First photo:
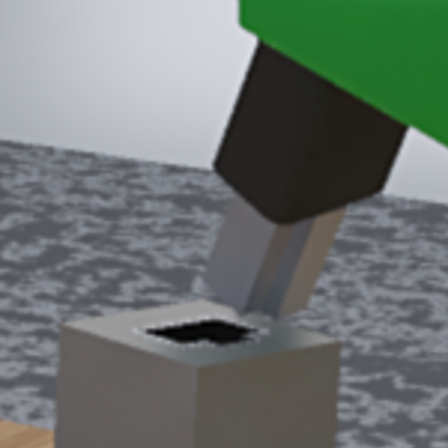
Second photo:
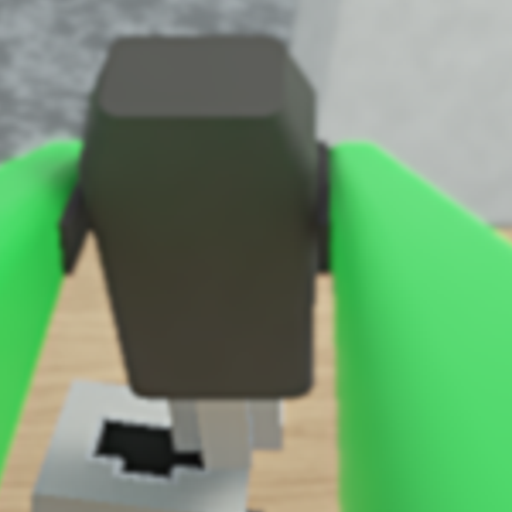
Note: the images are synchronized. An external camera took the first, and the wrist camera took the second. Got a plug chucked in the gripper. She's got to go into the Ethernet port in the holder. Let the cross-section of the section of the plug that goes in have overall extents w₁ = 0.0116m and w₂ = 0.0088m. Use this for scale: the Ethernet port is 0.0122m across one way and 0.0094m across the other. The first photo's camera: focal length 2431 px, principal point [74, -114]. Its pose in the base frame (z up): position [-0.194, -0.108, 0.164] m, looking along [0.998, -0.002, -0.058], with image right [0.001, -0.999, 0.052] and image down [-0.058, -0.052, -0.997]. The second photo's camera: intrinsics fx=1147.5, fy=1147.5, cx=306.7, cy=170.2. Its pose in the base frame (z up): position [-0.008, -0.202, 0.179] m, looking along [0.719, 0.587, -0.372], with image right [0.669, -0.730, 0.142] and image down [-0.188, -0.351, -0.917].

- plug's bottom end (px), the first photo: [256, 286]
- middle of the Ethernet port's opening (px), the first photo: [200, 331]
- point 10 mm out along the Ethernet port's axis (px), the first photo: [205, 240]
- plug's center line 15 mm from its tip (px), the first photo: [297, 180]
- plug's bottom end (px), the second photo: [231, 423]
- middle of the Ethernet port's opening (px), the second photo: [152, 444]
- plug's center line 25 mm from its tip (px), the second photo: [217, 294]
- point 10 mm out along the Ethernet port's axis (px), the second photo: [161, 367]
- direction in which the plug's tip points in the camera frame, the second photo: [0.00, 0.65, 0.76]
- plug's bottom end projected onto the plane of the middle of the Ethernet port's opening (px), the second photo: [226, 454]
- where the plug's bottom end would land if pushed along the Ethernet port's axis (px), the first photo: [254, 322]

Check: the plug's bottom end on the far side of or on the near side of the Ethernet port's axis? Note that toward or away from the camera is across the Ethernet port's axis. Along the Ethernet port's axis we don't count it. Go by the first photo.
far side

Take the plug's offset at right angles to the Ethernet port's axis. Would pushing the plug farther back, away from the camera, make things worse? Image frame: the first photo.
Yes

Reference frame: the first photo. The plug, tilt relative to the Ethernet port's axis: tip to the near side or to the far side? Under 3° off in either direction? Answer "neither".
far side

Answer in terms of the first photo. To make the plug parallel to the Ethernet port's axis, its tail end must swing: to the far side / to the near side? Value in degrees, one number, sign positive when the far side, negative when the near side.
+25

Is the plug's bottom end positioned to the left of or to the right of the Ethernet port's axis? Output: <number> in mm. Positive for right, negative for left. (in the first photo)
+5.8

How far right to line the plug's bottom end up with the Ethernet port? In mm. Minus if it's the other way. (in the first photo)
-5.8

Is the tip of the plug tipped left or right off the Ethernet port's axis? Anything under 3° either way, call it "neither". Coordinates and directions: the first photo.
left

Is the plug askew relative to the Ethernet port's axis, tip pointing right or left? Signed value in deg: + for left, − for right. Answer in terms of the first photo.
+14

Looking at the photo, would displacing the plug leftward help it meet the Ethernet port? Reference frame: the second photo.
Yes

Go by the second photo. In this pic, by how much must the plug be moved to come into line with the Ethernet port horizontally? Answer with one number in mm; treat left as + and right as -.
+8.3 mm
